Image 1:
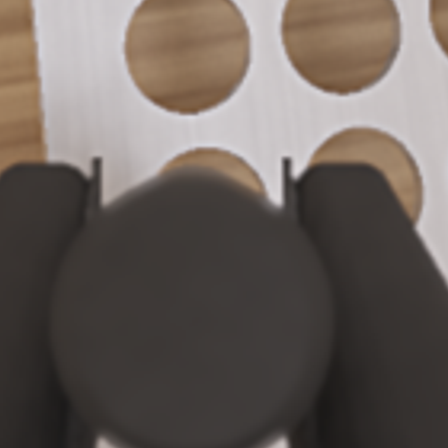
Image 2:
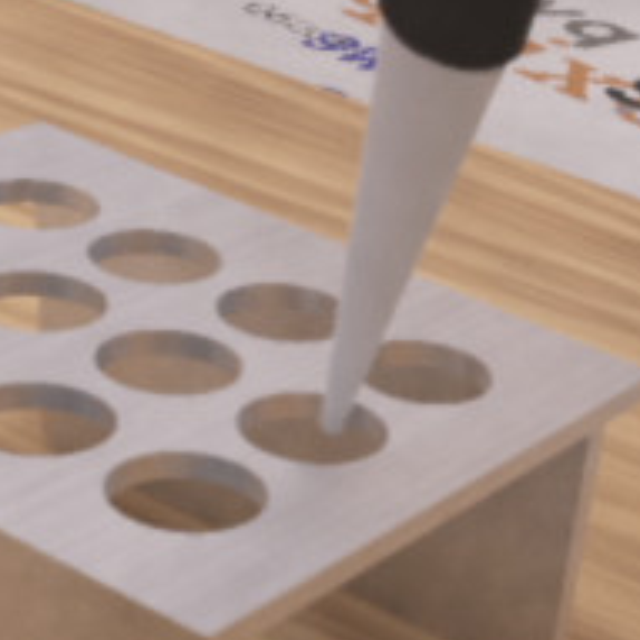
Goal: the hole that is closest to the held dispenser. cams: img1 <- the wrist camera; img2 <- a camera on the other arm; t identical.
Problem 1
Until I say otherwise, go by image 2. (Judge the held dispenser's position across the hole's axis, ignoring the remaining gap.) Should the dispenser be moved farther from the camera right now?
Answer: Yes
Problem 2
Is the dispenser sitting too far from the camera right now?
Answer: No
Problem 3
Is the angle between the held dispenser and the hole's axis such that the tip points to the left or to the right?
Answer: left
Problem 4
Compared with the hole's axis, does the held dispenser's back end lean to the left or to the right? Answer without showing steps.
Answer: right
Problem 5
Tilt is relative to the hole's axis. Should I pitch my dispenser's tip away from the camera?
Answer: No.
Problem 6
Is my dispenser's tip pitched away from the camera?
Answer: Yes.
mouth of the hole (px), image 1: (207, 216)
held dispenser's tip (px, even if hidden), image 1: (192, 221)
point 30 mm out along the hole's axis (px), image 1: (300, 240)
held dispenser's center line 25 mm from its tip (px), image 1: (192, 232)
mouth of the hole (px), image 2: (312, 427)
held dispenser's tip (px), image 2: (330, 426)
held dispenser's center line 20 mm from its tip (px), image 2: (386, 239)
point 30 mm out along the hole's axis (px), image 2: (337, 88)
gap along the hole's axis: 0.7 mm
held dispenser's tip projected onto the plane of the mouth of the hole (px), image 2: (329, 433)
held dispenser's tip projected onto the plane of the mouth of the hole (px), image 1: (190, 220)
